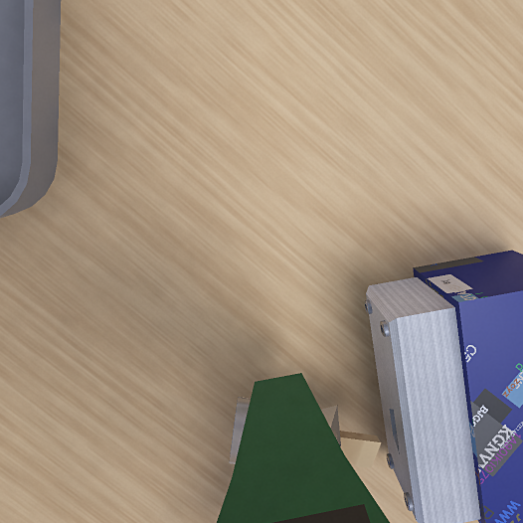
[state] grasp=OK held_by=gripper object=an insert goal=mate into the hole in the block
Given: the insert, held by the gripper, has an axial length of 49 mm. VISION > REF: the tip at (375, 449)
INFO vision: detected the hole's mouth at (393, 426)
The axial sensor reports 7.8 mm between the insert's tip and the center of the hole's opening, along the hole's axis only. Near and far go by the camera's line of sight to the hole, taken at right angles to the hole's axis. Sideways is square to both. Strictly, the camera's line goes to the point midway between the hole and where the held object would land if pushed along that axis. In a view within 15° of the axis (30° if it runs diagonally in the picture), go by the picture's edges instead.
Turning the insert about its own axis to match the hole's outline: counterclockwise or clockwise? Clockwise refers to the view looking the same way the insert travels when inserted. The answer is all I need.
Counterclockwise
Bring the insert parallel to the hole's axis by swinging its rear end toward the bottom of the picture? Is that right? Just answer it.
Yes
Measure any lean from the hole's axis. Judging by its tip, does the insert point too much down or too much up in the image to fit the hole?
down
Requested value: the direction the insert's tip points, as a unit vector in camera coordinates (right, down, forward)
[0.99, 0.13, 0.00]
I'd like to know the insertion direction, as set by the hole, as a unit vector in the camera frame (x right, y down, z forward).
[0.99, -0.16, 0.05]
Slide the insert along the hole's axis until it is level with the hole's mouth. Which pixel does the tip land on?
(397, 445)
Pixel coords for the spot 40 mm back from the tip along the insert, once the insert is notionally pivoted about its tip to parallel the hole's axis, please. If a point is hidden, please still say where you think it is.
(260, 472)
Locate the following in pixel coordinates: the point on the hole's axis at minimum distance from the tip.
(371, 431)
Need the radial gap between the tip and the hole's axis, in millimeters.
6 mm
